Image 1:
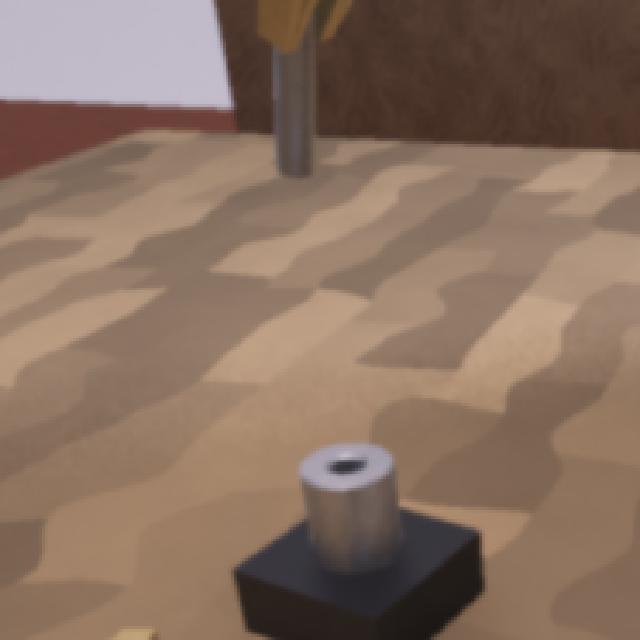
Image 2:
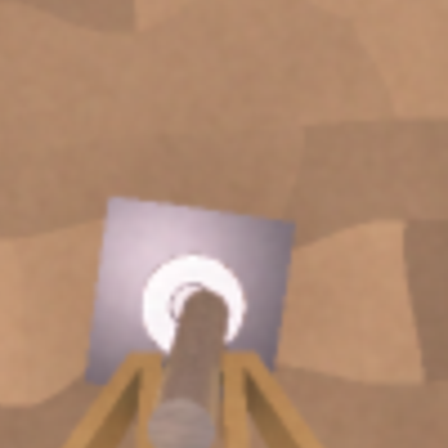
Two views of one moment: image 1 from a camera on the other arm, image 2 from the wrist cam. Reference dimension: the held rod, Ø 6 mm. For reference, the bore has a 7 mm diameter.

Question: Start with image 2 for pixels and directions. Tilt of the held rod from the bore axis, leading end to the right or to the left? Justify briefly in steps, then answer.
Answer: Leading end at [205, 312]
30 mm back along its center line: [187, 398]
If it were straight, that would be at [218, 326]
The difference has a component of 30.6 px to the left
At about 10.44 px/mm, that's 30.6 / 10.44 = 2.9 mm
Its tail end leans asin(2.9 / 30) = 6° that way, so its leading end points to the right
=> Right

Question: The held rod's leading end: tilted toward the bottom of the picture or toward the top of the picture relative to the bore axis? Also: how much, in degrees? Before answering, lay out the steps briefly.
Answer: Leading end at [205, 312]
30 mm back along its center line: [187, 398]
If it were straight, that would be at [218, 326]
The difference has a component of 72.8 px toward the bottom of the picture
At about 10.4 px/mm, that's 72.8 / 10.4 = 7.0 mm
Its tail end leans asin(7.0 / 30) = 13° that way, so its leading end points toward the top of the picture
=> 13° up
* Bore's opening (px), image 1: [346, 463]
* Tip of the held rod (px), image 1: [295, 169]
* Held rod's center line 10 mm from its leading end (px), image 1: [294, 105]
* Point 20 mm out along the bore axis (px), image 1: [331, 362]
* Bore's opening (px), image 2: [192, 306]
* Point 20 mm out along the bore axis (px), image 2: [196, 312]
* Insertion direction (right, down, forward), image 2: [-0.02, -0.09, 1.00]
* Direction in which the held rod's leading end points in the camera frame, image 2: [0.08, -0.32, 0.94]
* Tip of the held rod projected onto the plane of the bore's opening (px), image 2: [192, 298]
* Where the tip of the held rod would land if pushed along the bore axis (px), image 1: [339, 462]
